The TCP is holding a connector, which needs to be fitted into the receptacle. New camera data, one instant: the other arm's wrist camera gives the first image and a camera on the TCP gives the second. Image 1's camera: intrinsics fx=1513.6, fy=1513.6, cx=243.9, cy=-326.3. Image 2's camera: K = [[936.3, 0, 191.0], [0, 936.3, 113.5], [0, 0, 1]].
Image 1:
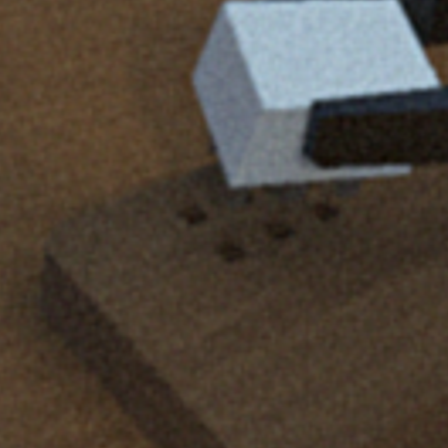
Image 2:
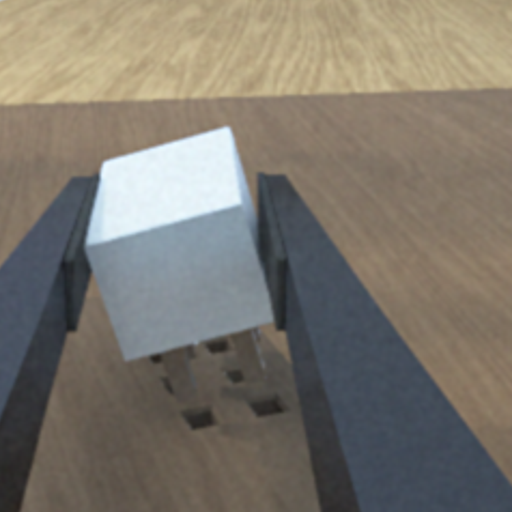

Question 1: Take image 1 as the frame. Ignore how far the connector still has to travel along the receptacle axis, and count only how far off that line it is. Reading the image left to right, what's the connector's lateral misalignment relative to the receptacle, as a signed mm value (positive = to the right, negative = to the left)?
+2.5 mm
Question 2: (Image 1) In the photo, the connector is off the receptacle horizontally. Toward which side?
The right side
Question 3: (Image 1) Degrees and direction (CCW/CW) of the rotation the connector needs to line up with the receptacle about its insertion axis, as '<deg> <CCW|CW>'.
18 CCW
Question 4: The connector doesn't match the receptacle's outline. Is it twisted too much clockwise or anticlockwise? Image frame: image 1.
clockwise
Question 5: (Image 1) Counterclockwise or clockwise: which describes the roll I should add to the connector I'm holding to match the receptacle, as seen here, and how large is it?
Counterclockwise, 18°.
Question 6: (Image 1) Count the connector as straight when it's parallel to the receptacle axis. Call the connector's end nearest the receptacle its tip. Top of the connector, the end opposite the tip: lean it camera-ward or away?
Away
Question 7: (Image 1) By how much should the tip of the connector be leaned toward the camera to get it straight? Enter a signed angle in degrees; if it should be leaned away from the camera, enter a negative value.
12°
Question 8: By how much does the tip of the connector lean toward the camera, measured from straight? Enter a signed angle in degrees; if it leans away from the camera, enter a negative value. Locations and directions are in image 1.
-12°
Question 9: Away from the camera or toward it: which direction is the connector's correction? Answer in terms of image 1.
Toward the camera.
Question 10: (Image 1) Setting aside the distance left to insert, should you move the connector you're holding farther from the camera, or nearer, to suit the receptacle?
Nearer
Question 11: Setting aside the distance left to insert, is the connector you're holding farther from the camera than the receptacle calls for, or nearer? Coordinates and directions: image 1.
Farther
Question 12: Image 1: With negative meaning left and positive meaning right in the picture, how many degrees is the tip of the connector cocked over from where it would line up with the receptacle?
-11°
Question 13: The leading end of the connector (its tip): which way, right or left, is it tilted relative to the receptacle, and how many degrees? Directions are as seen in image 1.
Left, 11°
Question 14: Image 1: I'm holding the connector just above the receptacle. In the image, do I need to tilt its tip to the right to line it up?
Yes
